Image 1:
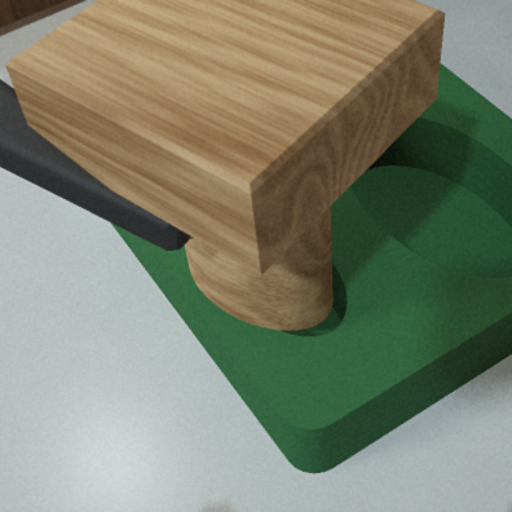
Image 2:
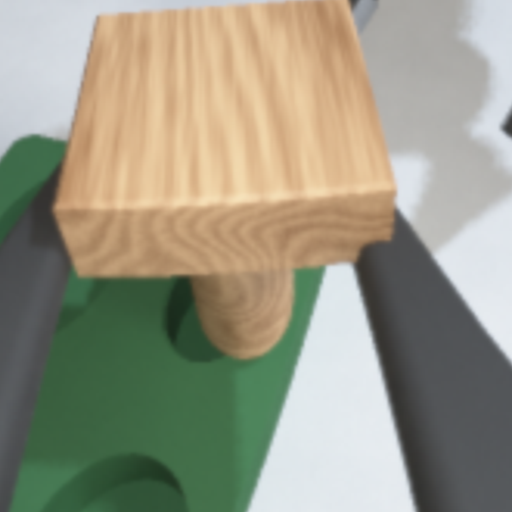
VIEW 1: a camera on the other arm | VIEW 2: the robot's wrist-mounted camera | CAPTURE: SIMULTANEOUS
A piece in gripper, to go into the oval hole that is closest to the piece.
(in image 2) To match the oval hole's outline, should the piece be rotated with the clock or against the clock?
with

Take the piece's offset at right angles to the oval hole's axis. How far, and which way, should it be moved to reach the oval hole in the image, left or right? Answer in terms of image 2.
6.8 mm left

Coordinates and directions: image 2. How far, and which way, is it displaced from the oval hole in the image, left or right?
6.8 mm right

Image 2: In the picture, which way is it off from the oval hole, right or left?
right

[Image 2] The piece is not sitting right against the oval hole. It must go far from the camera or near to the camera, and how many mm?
Far from the camera, by 2.6 mm.

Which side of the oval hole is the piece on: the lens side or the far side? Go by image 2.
the lens side
